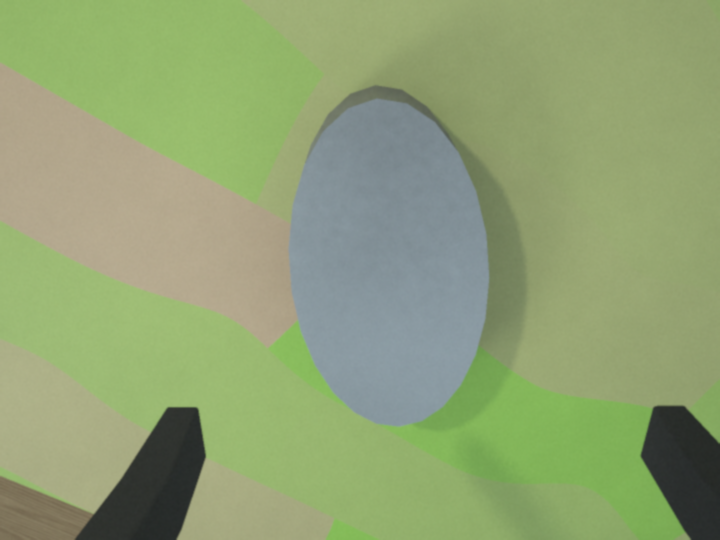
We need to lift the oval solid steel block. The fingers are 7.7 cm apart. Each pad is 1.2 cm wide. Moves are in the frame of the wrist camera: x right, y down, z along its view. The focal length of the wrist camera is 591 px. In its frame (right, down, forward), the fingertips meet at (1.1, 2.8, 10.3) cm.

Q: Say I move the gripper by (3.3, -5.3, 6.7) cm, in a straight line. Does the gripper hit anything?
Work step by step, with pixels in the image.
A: Path of the gripper's tip: (423, 433) to (512, 185)
Height above the table: 8.1 cm to -0.3 cm
After 6.7 cm, a finger hits the oval solid steel block at (346, 250).
Answer: Yes

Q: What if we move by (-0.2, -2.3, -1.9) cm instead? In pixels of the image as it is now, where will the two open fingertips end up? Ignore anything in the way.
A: (152, 306) and (697, 303)

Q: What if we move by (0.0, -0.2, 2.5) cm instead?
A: (233, 394) and (590, 393)

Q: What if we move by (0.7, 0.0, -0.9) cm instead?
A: (229, 447) and (718, 446)

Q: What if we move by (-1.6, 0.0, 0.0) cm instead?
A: (109, 433) and (552, 432)

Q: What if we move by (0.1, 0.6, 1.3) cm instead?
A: (226, 446) and (619, 445)

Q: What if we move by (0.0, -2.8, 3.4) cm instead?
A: (241, 273) and (574, 272)
